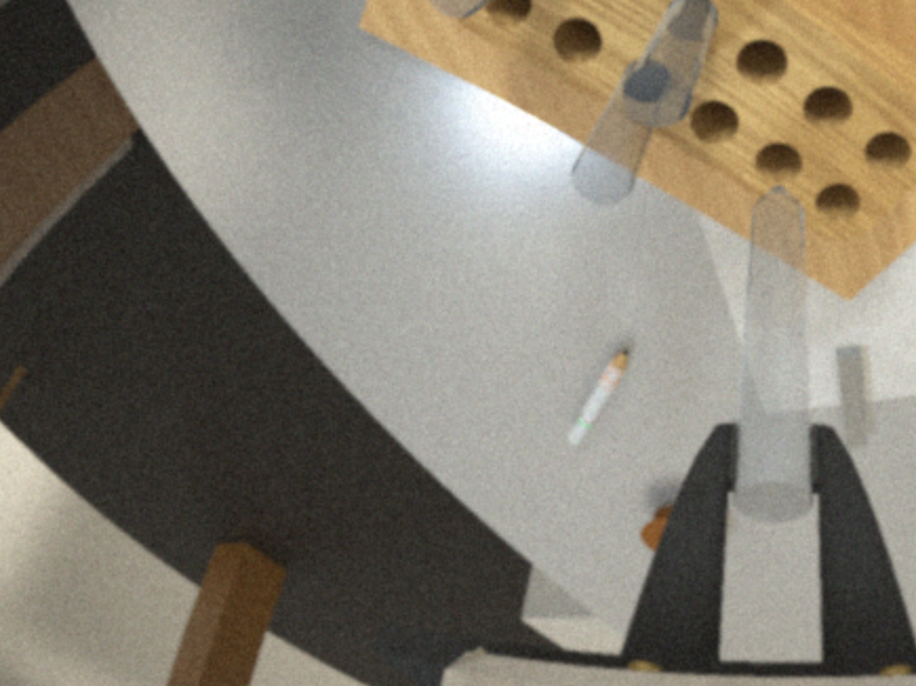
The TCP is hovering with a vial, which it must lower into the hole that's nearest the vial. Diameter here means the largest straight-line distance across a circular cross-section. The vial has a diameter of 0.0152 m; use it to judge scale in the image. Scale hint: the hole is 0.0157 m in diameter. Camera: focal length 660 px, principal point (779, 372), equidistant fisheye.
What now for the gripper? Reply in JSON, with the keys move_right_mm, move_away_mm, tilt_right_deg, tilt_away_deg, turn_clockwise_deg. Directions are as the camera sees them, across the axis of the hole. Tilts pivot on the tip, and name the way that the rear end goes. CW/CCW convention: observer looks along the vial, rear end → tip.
{"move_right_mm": -0.1, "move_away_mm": 0.0, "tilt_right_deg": 0, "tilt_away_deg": 0, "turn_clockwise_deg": 0}
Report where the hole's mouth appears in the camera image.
(778, 163)
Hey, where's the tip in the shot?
(778, 190)
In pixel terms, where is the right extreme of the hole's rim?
(802, 163)
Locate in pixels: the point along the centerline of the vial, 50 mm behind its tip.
(776, 294)
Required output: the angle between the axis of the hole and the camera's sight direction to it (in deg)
29°
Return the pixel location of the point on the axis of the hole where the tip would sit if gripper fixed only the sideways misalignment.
(778, 190)
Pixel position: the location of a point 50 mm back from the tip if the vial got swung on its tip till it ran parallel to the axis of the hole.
(776, 294)
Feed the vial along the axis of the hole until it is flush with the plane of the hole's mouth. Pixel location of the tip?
(779, 163)
